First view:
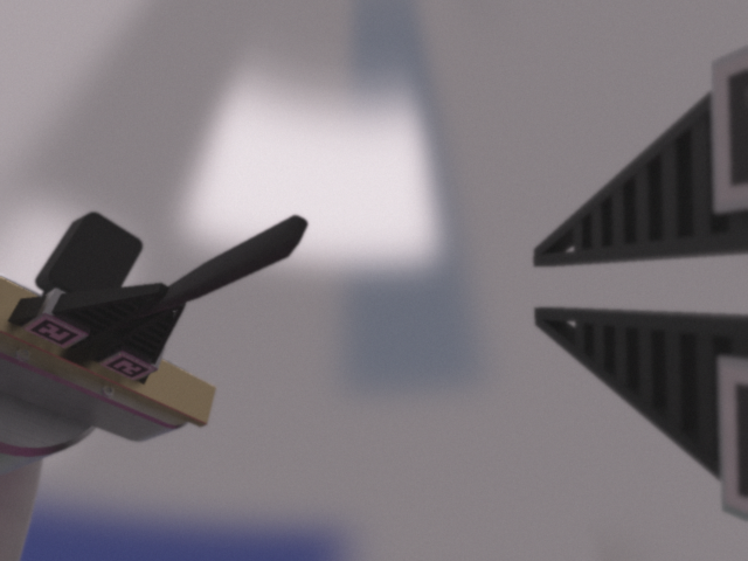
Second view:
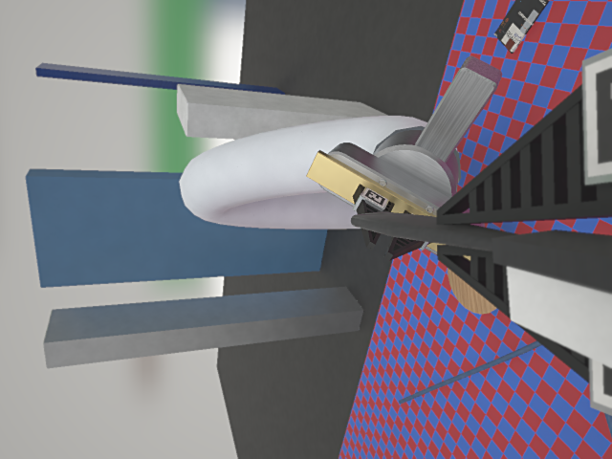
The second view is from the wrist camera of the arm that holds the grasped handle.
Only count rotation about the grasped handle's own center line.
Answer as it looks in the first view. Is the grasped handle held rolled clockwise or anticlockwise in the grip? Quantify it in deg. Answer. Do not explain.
6 degrees clockwise

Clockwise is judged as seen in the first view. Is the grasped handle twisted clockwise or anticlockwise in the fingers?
Clockwise
